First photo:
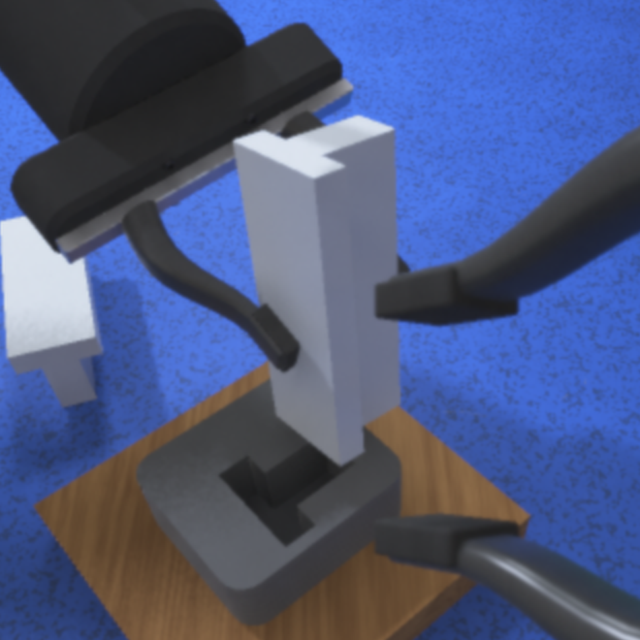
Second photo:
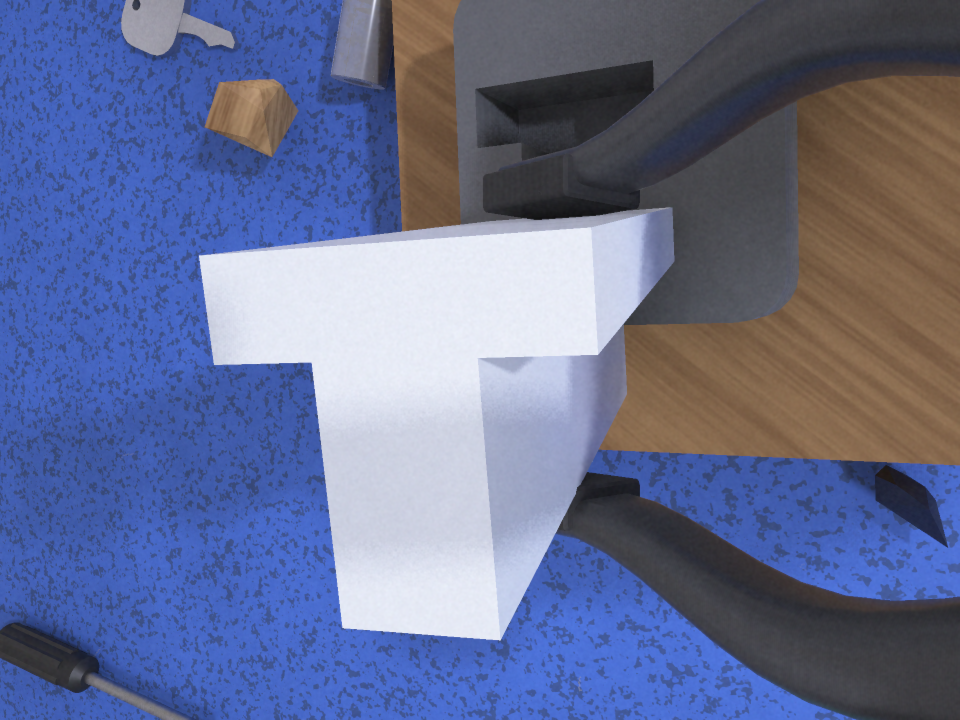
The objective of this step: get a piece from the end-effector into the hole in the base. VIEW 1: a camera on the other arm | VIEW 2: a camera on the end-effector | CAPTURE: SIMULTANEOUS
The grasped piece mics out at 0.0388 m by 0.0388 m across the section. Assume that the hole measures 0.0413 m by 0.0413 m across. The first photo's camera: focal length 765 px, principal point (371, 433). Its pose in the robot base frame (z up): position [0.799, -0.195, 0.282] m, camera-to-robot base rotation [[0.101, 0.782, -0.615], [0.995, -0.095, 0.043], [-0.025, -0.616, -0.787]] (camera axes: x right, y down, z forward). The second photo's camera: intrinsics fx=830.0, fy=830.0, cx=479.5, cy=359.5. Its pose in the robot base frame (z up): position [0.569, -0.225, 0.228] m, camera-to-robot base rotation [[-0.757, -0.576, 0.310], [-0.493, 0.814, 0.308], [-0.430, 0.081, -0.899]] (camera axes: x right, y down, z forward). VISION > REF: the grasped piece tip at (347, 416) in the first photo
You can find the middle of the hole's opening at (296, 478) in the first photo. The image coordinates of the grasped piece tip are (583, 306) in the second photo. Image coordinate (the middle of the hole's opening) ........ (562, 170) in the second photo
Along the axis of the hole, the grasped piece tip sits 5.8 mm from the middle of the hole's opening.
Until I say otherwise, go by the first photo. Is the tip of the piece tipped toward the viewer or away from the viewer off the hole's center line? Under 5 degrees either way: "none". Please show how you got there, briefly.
If it were straight, the piece would be seen about 39° from end-on
It's seen about 50° from end-on
Its tail end leans 50 - 39 = 11° away from the viewer, so its tip points toward the viewer
=> toward

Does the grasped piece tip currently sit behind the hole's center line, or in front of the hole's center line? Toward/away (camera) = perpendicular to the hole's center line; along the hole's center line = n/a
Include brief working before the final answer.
The first photo: tip at (347, 416), hole at (296, 478)
The second photo: tip at (583, 306), hole at (562, 170)
Let g be the gap along the axis, d the offset away from the first photo's camera, and s the offset to the right in the first photo
s ≈ 21.9 mm
In the first photo it looks 19.5 mm out along the axis: 0.58 g + 0.81 d - 0.05 s = 19.5
In the second photo it looks -14.2 mm out along the axis: 0.36 g - 0.92 d + 0.15 s = -14.2
Solving: g = 5.8 mm, d = 21.3 mm
=> behind

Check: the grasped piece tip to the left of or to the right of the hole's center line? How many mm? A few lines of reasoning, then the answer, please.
Tip at (347, 416), hole at (296, 478)
Gap along the axis ≈ 5.8 mm
Pushed straight in, it lands at (348, 425)
Its miss has a component of 58.3 px to the right
Scale that way ≈ 2.66 px/mm
Offset = 58.3 / 2.66 = 21.9 mm
=> right, 21.9 mm
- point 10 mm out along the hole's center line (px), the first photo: (293, 462)
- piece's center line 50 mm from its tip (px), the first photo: (338, 302)
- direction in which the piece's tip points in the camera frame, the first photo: [0.04, 0.75, 0.66]
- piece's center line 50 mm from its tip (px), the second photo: (530, 346)
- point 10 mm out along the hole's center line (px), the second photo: (546, 164)
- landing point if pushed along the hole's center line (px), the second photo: (591, 305)
